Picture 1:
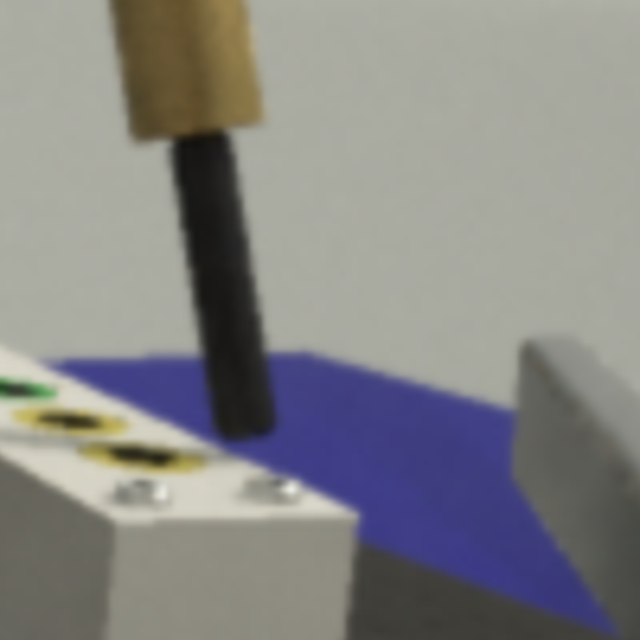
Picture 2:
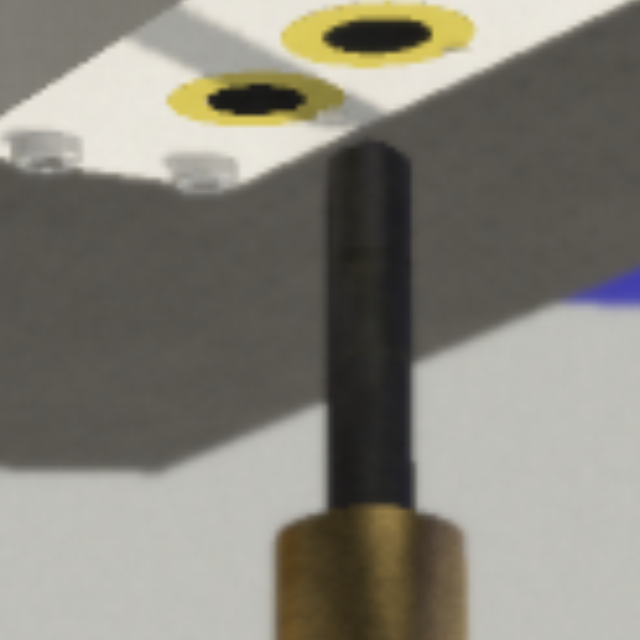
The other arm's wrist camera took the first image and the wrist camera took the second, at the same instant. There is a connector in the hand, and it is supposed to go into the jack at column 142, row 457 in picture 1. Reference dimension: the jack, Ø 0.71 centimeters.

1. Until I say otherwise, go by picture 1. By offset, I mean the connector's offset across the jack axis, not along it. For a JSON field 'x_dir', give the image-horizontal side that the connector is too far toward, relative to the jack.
right

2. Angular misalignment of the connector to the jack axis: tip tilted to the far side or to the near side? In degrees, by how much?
Near side, 5°

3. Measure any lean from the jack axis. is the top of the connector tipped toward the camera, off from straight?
no

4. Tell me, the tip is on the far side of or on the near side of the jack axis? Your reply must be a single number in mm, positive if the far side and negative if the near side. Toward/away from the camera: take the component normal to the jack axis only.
4.0

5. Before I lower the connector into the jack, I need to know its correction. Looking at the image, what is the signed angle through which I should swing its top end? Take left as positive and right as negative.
-15°

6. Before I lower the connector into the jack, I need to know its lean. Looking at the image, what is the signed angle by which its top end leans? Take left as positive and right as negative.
15°

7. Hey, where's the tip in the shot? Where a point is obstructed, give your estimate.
(247, 437)

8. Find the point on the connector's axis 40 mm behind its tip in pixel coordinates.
(182, 32)

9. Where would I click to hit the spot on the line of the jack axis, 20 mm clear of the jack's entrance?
(162, 252)

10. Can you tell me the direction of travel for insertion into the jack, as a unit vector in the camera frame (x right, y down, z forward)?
[-0.09, 0.99, 0.11]

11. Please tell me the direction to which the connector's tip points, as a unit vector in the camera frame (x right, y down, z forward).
[0.16, 0.99, -0.02]

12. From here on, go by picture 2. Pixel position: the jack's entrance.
(256, 99)

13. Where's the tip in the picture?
(367, 156)

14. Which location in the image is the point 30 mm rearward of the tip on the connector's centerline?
(370, 542)

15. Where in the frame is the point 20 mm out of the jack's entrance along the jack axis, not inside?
(265, 386)

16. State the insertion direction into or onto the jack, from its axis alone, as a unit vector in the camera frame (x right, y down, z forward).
[-0.03, -1.00, 0.03]

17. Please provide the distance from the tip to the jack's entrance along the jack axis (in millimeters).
2.2 mm

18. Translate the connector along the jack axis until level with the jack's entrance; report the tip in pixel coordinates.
(366, 126)

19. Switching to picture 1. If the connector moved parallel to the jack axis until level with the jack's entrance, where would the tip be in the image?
(245, 460)
